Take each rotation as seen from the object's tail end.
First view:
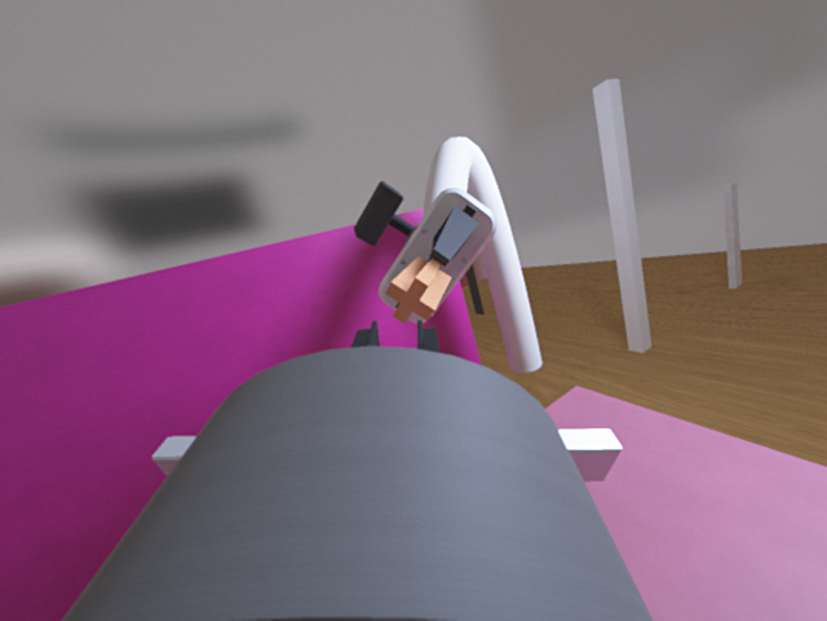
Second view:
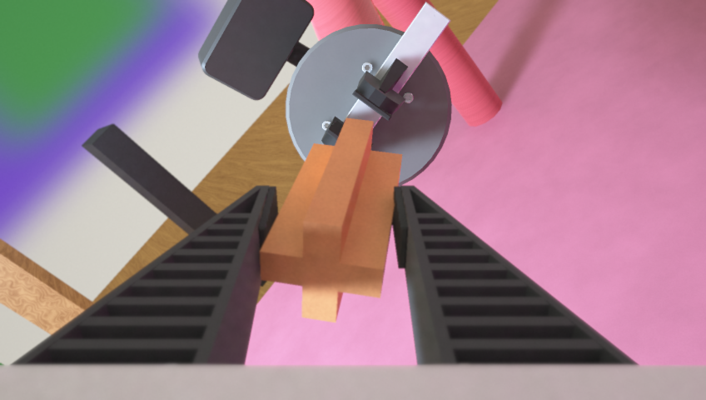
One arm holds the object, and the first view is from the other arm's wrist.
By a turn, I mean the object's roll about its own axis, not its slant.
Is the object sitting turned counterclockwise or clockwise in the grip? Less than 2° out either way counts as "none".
Clockwise
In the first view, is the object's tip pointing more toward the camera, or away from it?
Toward
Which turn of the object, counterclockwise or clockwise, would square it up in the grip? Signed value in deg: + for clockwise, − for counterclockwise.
-3
